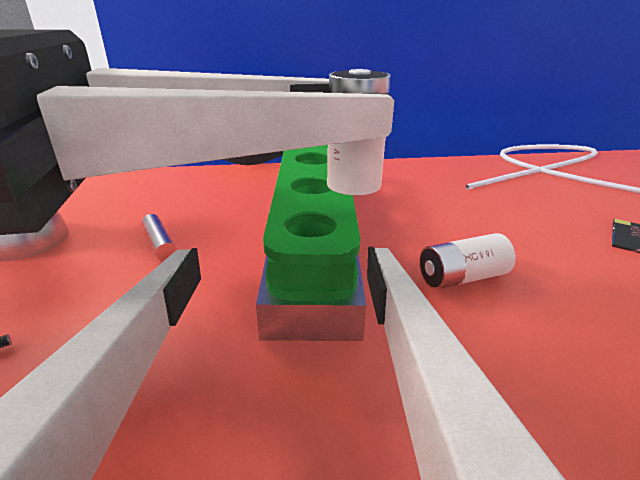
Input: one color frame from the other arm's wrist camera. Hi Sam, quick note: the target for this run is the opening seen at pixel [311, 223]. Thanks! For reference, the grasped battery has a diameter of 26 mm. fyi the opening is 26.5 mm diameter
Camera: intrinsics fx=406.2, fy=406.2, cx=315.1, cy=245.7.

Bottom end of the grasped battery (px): (354, 185)
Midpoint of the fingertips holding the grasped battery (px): (377, 106)
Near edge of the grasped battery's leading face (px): (355, 195)
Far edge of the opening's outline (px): (312, 212)
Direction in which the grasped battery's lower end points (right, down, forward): [0.00, 0.86, 0.51]
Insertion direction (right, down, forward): [0.00, 0.86, 0.51]
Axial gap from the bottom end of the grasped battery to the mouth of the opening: 21.7 mm
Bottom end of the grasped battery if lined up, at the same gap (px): (311, 184)
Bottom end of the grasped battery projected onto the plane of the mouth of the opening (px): (351, 224)
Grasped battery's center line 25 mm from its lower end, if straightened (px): (356, 133)

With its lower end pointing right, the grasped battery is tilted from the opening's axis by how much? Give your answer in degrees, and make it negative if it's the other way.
0

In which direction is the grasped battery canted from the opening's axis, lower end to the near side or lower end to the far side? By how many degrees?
0°
